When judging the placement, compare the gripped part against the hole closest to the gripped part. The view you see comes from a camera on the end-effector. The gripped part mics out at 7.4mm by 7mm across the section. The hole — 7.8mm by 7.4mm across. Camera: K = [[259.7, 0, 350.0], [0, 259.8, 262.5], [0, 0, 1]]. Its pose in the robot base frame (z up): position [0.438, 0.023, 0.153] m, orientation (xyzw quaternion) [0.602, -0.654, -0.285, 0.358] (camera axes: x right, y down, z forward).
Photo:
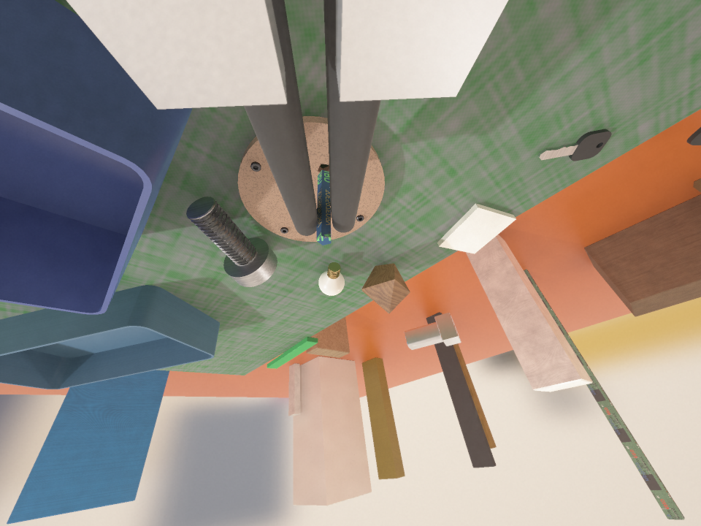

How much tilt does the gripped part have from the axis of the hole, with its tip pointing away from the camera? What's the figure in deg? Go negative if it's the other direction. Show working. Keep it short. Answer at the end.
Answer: Tip at [324, 174]
30 mm back along its center line: [324, 211]
If it were straight, that would be at [328, 209]
The difference has a component of 1.2 px further from the camera
At about 1.44 px/mm, that's 1.2 / 1.44 = 0.8 mm
Its rear end leans asin(0.8 / 30) = 2° that way, so its tip points nearer to the camera
So: -2

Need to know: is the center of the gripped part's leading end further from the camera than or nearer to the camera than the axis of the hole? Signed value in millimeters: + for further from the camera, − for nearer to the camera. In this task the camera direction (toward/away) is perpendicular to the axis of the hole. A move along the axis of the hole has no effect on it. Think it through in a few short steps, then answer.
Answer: Tip at [324, 174], hole at [324, 169]
Gap along the axis ≈ 10.0 mm
Pushed straight in, it lands at [323, 164]
Its miss has a component of 4.6 px nearer to the camera
Scale that way ≈ 1.45 px/mm
Offset = 4.6 / 1.45 = 3.2 mm
So: -3.2

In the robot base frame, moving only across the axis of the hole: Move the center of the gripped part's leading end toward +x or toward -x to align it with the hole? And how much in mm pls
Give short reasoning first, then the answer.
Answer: Move to the right ≈ 0.4 mm, along [-0.01, -1.00, 0.00]
Move further from the camera ≈ 3.2 mm, along [-1.00, 0.01, 0.00]
x: 0.4 × -0.01 + 3.2 × -1.0 = -3.2 mm
So: 3.2 mm -x

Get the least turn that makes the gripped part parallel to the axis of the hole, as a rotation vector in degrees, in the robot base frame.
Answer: [4, 2, 0]

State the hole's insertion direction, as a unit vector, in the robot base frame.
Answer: [0.00, 0.00, -1.00]

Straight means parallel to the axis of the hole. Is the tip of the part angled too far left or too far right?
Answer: Too far right

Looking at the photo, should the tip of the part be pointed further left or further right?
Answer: It should be pointed further left.

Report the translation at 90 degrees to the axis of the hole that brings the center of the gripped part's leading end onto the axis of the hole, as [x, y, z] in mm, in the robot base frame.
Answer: [-3.2, -0.3, 0.0]
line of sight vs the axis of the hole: 34°
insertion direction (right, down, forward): [-0.12, -0.80, 0.58]
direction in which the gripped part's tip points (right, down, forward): [-0.06, -0.83, 0.56]
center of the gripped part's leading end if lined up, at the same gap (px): [325, 179]
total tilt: 4°
